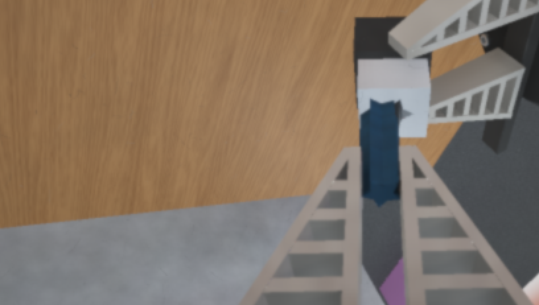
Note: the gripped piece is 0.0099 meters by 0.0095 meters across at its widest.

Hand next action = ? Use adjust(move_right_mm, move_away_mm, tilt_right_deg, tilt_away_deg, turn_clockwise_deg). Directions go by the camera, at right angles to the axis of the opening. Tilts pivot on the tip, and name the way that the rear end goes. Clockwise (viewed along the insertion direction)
adjust(3.7, 10.4, -1, 3, -26)

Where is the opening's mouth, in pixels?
[393, 114]

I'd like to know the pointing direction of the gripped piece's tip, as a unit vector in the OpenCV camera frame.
[-0.01, -0.73, 0.69]

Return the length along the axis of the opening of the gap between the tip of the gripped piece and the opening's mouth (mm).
9

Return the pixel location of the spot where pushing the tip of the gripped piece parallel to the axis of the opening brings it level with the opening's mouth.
[379, 86]

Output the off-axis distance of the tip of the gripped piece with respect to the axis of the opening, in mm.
11
